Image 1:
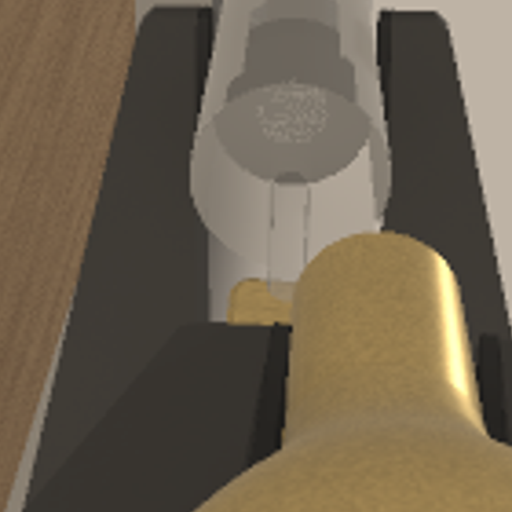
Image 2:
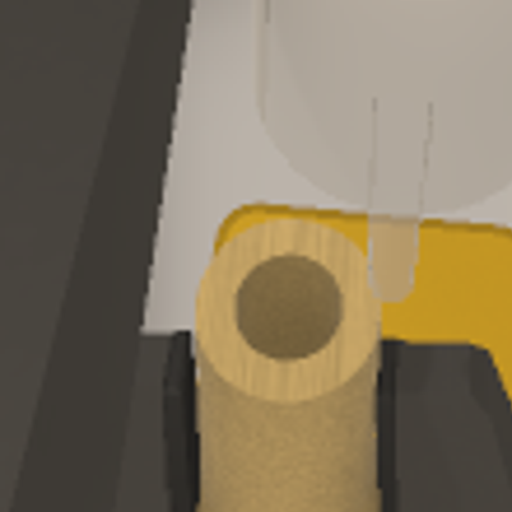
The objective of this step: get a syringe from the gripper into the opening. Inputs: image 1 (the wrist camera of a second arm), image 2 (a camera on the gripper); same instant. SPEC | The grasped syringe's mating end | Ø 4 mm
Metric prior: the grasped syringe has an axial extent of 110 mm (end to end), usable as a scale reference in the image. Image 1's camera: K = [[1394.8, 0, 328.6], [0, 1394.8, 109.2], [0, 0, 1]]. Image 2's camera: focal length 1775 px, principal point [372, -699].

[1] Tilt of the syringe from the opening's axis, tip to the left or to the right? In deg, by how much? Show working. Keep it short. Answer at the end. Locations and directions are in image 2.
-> Tip at [390, 280]
20 mm back along its center line: [404, 92]
If it were straight, that would be at [400, 94]
The difference has a component of 4.1 px to the right
At about 15.31 px/mm, that's 4.1 / 15.31 = 0.3 mm
Its tail end leans asin(0.3 / 20) = 1° that way, so its tip points to the left
Final answer: left, 1 degree

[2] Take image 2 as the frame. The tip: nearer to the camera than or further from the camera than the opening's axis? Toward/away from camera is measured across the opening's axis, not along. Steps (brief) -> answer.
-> Tip at [390, 280], opening at [288, 306]
Gap along the axis ≈ 4.7 mm
Pushed straight in, it lands at [388, 320]
Its miss has a component of 11.2 px nearer to the camera
Scale that way ≈ 13.61 px/mm
Offset = 11.2 / 13.61 = 0.8 mm
Final answer: nearer

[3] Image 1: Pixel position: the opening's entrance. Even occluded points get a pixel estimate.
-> [376, 308]

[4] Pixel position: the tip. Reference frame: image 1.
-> [287, 284]

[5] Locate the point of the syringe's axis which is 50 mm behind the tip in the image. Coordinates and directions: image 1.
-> [293, 79]

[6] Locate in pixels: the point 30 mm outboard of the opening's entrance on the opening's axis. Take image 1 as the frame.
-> [367, 162]

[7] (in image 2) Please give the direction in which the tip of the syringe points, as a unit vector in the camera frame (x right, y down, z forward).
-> [-0.04, 0.88, 0.48]

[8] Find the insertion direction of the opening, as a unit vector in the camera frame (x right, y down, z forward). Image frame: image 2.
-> [-0.03, 0.87, 0.48]

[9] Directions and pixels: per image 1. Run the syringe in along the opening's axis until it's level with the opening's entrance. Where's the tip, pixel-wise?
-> [285, 311]

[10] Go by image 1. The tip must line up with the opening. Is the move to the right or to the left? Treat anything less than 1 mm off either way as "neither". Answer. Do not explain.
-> right

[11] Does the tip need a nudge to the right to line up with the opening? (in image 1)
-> yes
